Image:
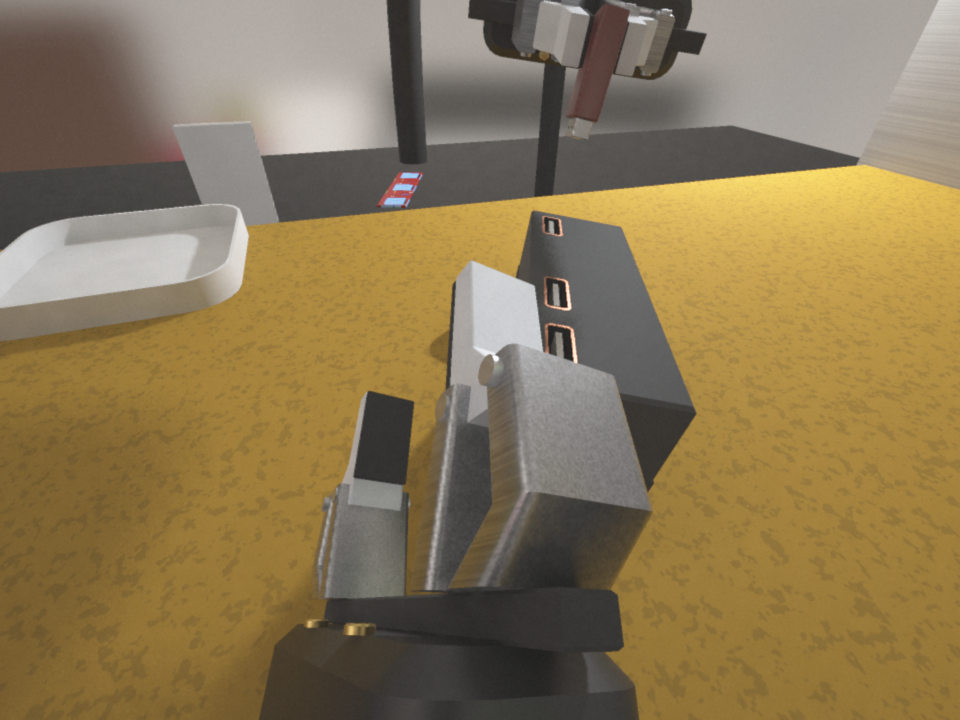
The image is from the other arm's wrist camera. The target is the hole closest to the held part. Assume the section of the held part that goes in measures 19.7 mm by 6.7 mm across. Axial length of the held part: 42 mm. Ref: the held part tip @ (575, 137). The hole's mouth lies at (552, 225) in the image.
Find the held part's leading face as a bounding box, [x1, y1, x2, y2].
[564, 135, 587, 140]
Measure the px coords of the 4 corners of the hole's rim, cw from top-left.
(543, 216), (558, 219), (560, 235), (544, 232)
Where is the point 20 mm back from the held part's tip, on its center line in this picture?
(591, 81)
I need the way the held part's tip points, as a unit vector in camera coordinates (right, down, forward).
[-0.21, 0.86, 0.46]
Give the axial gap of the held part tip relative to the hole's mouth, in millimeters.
39.1 mm
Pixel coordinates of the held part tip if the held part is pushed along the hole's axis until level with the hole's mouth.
(551, 228)
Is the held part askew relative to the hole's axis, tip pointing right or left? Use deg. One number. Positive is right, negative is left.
-1
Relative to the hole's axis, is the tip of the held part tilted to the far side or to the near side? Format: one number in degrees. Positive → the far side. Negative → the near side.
-11
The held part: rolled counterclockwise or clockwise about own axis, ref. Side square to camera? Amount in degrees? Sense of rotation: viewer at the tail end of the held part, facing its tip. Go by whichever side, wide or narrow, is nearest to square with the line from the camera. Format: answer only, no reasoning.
Counterclockwise, 9°
